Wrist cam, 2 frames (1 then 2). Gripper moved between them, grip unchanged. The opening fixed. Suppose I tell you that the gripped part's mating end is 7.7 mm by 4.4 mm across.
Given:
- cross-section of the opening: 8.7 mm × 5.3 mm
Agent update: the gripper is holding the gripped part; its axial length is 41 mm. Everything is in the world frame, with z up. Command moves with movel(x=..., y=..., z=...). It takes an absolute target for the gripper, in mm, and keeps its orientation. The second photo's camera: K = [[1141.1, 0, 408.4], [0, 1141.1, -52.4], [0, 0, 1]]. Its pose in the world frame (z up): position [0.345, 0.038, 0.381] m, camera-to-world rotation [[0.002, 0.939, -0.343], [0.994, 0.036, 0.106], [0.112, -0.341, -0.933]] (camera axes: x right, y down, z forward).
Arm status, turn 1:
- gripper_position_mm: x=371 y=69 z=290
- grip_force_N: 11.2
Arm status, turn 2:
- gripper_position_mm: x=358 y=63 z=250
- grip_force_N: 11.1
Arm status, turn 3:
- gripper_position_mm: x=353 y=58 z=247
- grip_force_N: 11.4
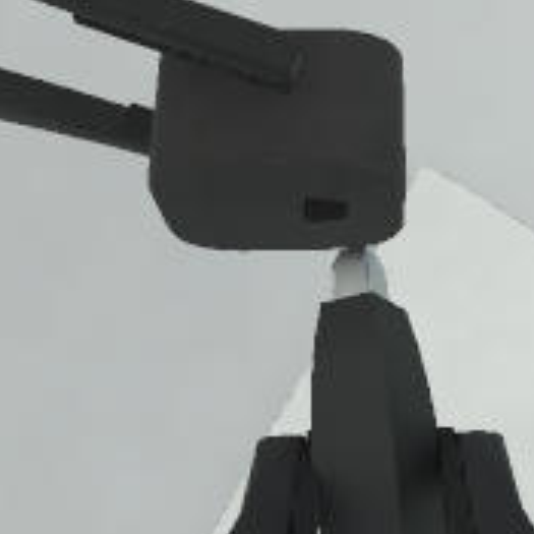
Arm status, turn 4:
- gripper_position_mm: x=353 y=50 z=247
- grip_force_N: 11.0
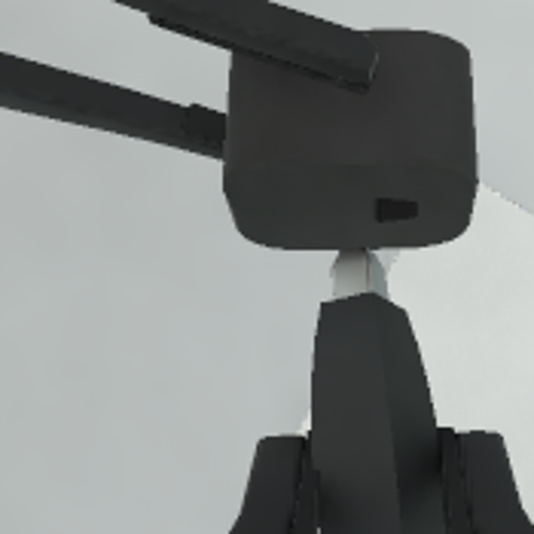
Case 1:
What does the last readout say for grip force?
11.0 N
